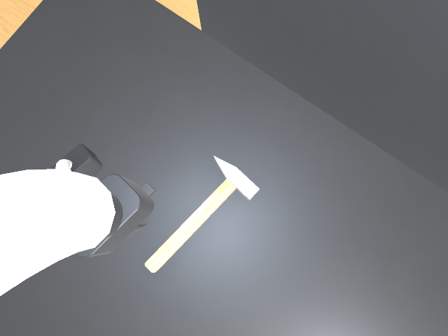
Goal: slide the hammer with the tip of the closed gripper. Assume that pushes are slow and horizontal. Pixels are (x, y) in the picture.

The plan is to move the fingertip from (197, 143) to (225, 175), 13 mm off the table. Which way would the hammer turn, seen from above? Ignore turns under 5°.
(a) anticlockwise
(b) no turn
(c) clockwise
c
